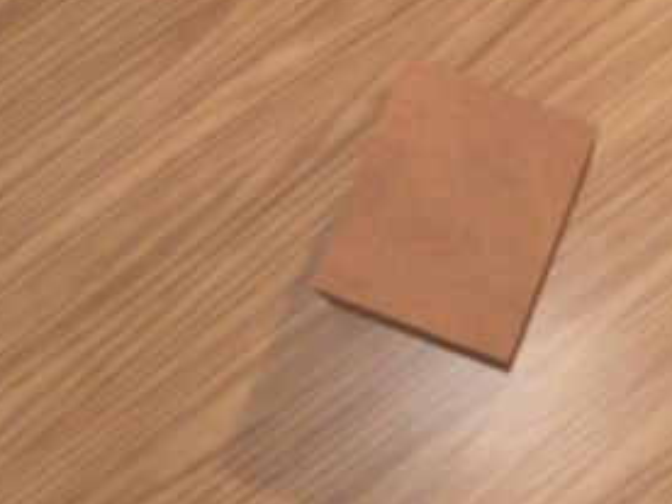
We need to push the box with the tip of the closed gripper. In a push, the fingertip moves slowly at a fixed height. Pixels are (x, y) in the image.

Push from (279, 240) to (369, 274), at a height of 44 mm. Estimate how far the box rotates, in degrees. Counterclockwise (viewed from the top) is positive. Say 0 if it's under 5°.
17
